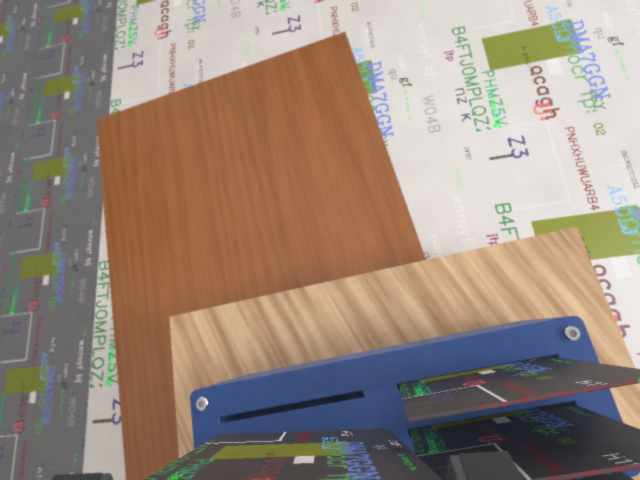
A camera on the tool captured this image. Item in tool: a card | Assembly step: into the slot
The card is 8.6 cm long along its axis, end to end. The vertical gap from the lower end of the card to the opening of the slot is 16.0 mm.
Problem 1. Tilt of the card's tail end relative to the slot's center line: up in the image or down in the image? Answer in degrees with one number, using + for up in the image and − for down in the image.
5
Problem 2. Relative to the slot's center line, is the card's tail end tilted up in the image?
Yes
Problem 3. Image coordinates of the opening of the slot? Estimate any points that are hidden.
(289, 407)
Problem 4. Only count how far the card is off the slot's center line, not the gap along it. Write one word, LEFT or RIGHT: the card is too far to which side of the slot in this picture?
RIGHT
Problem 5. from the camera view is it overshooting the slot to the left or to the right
to the right
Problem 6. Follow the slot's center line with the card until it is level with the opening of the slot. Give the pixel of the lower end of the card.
(313, 421)
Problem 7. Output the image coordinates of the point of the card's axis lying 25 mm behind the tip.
(297, 448)
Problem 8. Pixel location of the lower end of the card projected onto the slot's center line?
(277, 417)
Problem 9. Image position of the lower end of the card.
(303, 432)
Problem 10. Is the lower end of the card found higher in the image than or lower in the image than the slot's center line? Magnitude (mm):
4.2 mm lower
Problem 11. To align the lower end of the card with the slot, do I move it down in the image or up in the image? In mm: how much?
4.2 mm up
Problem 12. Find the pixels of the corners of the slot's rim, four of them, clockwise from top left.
(219, 417), (362, 390), (363, 397), (220, 423)
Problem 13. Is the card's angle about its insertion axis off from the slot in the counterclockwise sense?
No.
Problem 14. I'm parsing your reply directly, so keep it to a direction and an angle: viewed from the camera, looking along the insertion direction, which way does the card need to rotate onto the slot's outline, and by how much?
counterclockwise 9°
